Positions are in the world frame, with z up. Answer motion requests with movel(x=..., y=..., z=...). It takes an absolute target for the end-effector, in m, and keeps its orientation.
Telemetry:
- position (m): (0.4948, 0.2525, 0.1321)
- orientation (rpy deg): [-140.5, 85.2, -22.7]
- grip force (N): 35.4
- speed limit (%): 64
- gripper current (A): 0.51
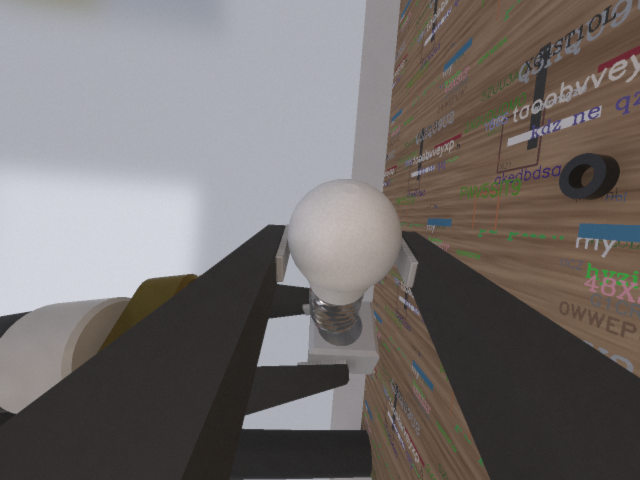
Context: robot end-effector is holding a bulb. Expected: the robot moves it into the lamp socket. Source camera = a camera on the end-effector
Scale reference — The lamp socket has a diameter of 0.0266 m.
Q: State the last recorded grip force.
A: 35.4 N
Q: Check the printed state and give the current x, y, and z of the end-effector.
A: (0.4948, 0.2525, 0.1321)
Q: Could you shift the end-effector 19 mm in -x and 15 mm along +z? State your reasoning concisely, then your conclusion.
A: Now at (0.4948, 0.2525, 0.1321)
Move by (-0.0190, 0.0000, 0.0150)
x: 0.4948 - 0.0190 = 0.4758
y: 0.2525 + 0.0000 = 0.2525
z: 0.1321 + 0.0150 = 0.1471
Answer: movel(x=0.4758, y=0.2525, z=0.1471)
